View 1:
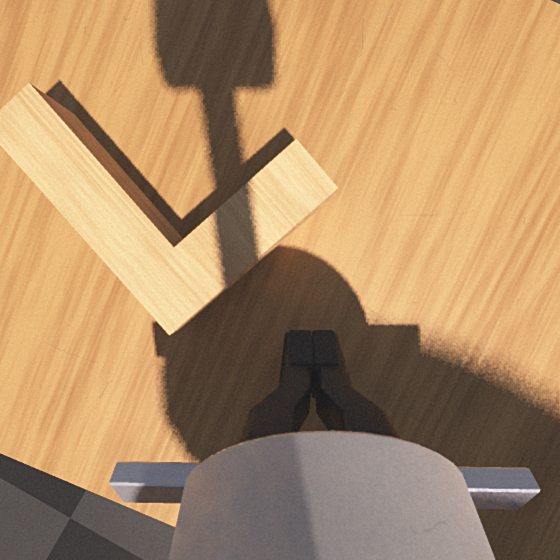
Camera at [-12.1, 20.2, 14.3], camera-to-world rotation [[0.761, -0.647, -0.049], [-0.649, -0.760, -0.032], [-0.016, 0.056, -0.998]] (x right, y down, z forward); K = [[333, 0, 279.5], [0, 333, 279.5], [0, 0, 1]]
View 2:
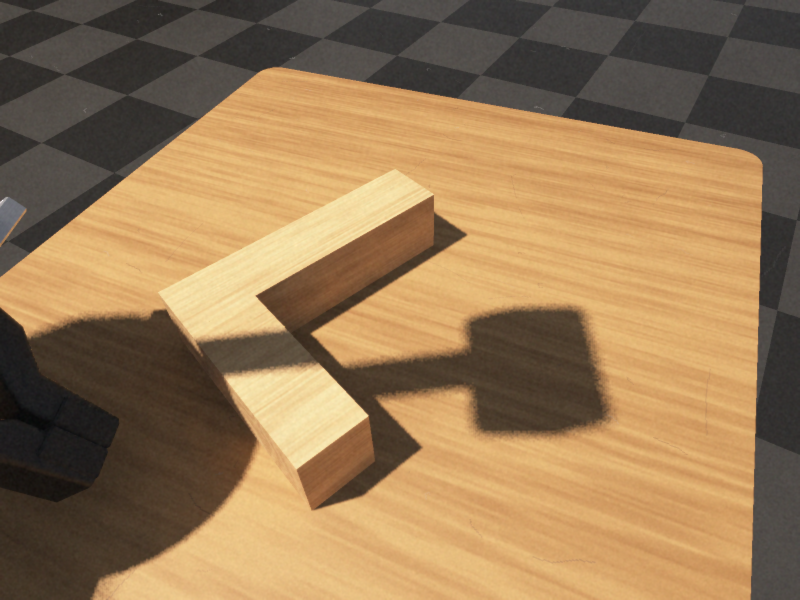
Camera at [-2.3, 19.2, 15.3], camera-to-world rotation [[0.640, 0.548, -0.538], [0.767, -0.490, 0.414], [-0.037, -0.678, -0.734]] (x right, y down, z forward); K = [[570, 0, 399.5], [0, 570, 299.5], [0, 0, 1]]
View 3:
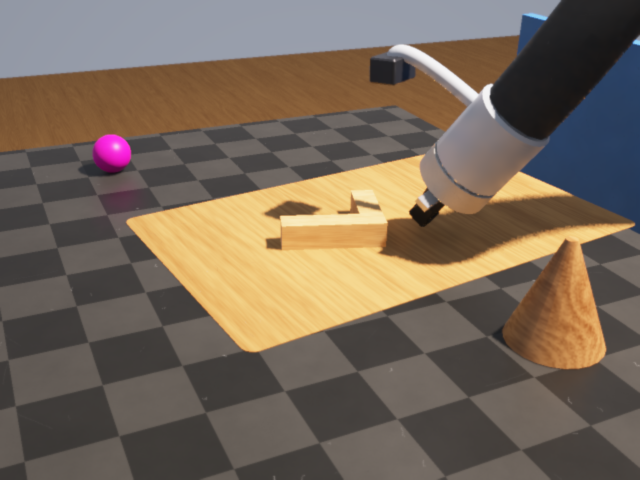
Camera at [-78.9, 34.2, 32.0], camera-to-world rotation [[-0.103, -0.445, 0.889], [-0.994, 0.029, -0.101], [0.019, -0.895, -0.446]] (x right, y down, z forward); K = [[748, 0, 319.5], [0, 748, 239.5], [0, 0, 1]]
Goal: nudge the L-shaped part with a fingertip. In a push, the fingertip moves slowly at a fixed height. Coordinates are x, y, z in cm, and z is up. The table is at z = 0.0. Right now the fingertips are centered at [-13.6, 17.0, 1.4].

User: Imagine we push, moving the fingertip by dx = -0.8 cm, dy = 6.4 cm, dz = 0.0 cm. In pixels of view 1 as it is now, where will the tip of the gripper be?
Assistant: [186, 236]

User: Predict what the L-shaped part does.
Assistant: It slides along with almost no turn.
